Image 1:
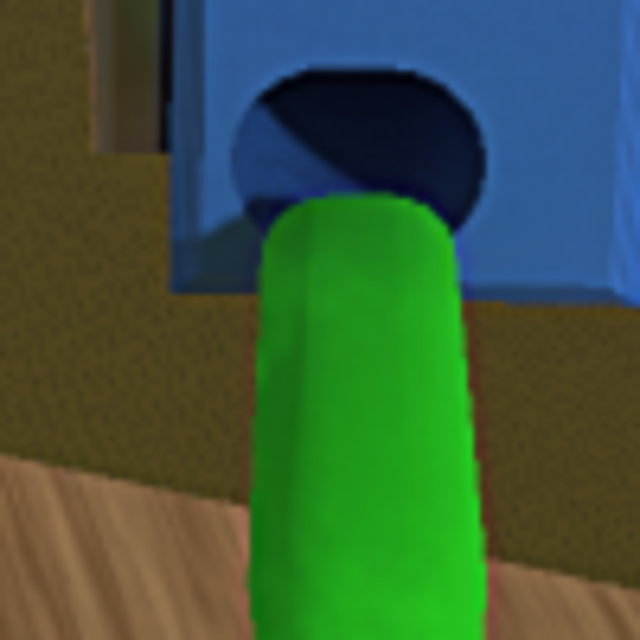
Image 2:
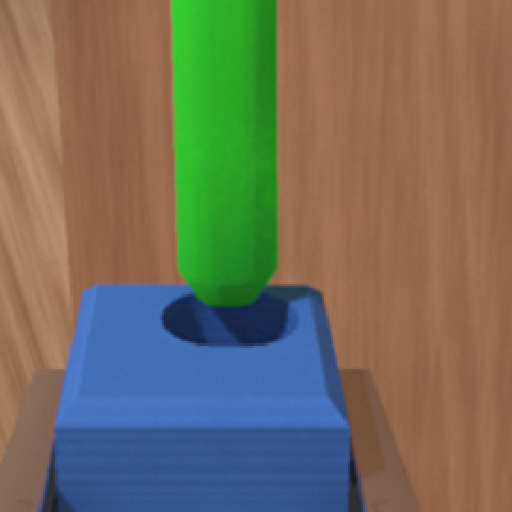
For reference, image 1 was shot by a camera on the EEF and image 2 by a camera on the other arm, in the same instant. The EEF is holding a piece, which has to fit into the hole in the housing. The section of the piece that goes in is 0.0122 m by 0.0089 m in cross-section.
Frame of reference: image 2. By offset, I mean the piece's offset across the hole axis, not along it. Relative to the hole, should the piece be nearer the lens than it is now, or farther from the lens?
Nearer
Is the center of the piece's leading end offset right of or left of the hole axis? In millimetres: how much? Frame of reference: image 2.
0 mm
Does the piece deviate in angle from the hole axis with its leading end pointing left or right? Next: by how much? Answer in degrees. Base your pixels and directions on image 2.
Right, 1°
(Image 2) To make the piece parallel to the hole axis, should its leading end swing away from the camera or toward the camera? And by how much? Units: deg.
0°
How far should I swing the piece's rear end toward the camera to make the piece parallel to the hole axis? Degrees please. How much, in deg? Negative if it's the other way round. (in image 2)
0
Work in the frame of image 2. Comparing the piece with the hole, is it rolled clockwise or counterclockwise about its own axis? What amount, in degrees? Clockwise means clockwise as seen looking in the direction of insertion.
Counterclockwise, 2°
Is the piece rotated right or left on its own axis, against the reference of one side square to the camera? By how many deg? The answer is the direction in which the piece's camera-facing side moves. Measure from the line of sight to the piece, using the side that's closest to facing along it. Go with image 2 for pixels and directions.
Right, 2°
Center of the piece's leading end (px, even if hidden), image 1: [358, 237]
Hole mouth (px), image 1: [358, 163]
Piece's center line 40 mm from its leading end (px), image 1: [365, 535]
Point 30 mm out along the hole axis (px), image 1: [354, 362]
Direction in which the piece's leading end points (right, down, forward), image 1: [-0.03, -0.26, 0.96]
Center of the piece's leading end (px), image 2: [228, 295]
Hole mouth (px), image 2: [229, 317]
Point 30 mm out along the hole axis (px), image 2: [231, 74]
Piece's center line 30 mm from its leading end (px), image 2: [224, 59]
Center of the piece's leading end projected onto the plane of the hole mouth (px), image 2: [228, 296]
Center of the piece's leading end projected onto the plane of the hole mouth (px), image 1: [358, 236]
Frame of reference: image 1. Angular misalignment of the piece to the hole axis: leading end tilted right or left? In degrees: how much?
Left, 1°
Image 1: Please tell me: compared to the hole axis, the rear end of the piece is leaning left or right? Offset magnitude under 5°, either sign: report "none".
none
